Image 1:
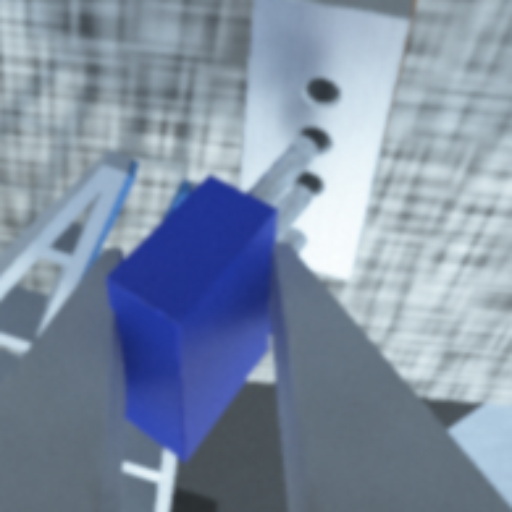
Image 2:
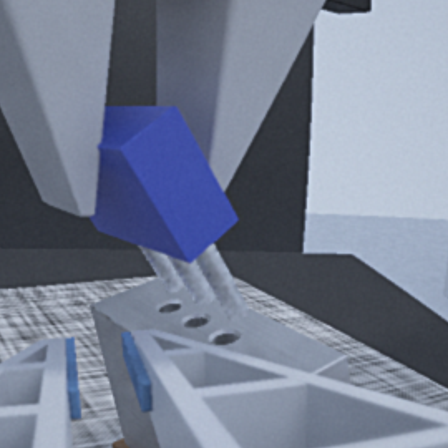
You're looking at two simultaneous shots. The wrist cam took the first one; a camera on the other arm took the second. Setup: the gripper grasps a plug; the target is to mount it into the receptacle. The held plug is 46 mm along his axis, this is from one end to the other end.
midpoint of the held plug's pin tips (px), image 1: [302, 194]
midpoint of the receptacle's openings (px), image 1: [314, 141]
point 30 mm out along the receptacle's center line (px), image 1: [283, 263]
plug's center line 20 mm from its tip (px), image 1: [243, 263]
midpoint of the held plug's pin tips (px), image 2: [205, 298]
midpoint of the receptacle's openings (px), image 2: [195, 320]
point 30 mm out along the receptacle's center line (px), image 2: [172, 198]
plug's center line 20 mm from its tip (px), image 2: [163, 228]
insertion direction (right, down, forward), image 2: [0.22, 0.90, 0.37]
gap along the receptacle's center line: 8 mm
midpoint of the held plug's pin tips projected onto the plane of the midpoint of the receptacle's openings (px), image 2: [210, 329]
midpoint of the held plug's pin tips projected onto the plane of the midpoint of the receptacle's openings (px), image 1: [309, 165]

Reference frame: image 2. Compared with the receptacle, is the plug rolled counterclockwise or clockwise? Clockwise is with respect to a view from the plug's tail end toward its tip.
counterclockwise

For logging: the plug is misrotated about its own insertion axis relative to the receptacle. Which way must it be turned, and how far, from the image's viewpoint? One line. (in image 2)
clockwise 3 degrees

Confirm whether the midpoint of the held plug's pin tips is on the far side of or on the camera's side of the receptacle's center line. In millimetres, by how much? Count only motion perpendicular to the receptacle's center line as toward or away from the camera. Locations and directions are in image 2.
6 mm to the camera's side

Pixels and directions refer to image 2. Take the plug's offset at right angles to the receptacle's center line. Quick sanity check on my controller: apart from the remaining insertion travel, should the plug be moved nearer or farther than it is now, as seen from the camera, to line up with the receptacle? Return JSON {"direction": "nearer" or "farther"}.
{"direction": "farther"}

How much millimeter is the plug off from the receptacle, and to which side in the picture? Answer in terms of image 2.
3 mm to the right

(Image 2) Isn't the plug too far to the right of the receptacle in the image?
Yes

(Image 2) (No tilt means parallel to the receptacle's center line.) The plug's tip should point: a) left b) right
a

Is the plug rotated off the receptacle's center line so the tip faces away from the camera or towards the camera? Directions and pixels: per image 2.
away

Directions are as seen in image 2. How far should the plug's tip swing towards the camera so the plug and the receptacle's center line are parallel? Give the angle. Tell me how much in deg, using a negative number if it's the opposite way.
10

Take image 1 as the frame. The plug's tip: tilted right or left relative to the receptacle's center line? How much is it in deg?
20° right

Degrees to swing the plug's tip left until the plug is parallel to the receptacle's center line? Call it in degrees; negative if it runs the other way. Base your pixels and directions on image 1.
20
